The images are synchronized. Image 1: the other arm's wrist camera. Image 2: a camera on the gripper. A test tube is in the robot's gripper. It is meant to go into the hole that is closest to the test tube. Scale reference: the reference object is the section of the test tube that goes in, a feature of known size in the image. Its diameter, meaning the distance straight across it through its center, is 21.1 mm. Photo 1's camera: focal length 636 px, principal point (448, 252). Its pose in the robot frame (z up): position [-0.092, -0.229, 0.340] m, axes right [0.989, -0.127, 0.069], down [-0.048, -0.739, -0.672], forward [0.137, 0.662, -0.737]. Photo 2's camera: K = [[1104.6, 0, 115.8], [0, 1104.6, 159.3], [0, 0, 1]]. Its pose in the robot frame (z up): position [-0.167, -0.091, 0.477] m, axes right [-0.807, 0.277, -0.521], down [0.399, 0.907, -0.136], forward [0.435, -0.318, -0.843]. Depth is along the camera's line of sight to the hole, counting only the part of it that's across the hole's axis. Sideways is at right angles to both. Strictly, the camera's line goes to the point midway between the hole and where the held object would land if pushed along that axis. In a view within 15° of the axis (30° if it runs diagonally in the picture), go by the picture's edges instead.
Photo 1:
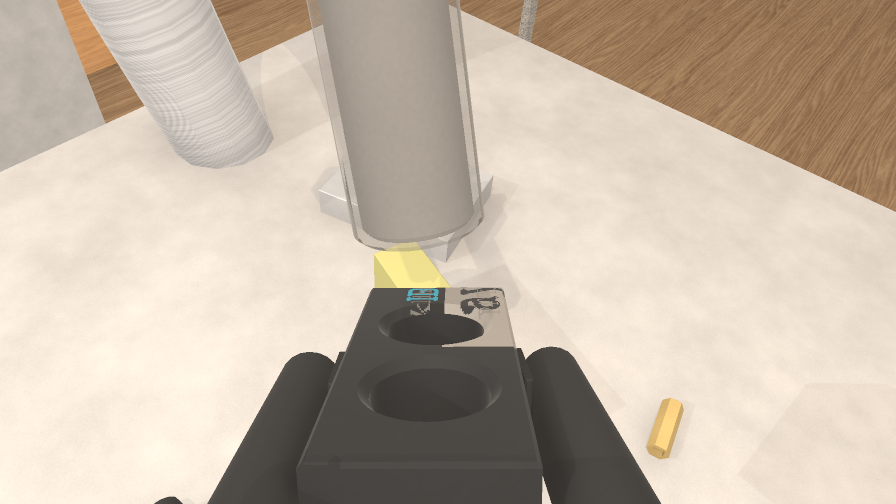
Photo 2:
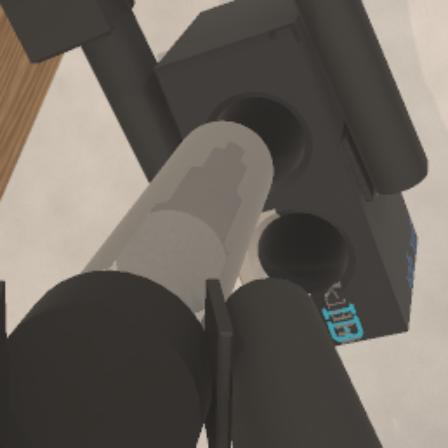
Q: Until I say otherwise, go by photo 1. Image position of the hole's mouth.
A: (429, 384)
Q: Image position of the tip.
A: (419, 228)
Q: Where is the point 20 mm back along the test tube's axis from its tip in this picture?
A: (399, 103)
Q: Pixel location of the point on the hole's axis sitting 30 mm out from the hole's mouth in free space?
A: (426, 224)
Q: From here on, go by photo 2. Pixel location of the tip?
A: (224, 168)
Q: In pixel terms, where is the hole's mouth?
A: (256, 144)
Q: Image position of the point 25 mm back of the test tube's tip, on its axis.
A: (206, 199)
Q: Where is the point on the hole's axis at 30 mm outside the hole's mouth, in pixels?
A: (232, 195)
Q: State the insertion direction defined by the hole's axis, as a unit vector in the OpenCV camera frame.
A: [0.29, -0.38, 0.88]
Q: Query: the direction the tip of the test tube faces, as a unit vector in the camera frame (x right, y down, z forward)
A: [0.23, -0.23, 0.95]
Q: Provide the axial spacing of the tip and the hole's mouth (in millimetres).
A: 31
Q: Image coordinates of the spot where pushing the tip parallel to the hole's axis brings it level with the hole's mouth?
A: (250, 118)
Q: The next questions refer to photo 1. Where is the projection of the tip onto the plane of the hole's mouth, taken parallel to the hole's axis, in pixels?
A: (423, 402)
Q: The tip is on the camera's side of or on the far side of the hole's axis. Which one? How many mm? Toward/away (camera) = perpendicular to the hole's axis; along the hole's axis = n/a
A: 7 mm to the camera's side
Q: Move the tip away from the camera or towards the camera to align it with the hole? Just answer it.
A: Away
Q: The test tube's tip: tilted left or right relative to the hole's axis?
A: Right
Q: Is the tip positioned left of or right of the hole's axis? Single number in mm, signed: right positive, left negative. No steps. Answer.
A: -1
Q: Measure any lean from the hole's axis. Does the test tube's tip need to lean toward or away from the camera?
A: It needs to lean toward the camera.
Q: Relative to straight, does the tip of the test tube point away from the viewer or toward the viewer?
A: away
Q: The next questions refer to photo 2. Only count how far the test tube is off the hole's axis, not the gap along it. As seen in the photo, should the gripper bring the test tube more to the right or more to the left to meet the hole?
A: It should bring it more to the right.
